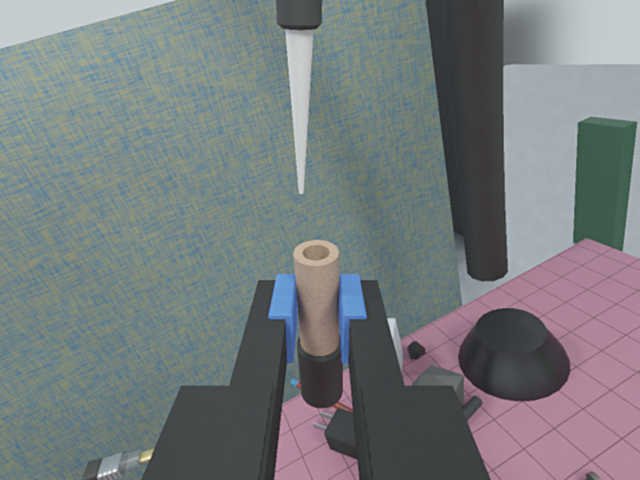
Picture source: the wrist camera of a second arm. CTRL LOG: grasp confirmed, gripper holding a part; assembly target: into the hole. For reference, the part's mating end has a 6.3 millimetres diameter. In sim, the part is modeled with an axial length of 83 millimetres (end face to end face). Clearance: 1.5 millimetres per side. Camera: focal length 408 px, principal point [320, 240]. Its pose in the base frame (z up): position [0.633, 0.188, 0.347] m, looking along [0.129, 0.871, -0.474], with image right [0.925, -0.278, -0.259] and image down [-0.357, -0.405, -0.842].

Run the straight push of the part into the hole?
Not yet. Swing the part's back end 3 deg to the left, pivoting on its tip. Shift the part 4 mm to the right and 9 mm further from the camera. Then push it straight in.
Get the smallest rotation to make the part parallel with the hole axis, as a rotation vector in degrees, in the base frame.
[-1, -2, 0]
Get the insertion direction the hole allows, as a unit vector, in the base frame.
[-0.20, 0.13, -0.97]
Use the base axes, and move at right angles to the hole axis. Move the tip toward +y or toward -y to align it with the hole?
+y
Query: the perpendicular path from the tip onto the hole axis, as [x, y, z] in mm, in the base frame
[5.8, 8.1, -0.1]
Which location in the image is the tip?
[301, 192]
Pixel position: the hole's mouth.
[316, 252]
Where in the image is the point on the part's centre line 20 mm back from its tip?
[300, 121]
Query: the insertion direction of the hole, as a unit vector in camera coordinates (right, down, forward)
[0.03, 0.84, 0.54]
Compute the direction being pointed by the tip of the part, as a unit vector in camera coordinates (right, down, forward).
[-0.02, 0.83, 0.56]
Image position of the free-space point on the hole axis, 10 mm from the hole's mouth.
[315, 226]
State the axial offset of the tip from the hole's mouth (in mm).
27
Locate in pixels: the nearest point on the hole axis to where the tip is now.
[313, 178]
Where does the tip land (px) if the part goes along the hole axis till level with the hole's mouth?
[305, 269]
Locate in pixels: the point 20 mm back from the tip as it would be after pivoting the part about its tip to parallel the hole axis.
[297, 121]
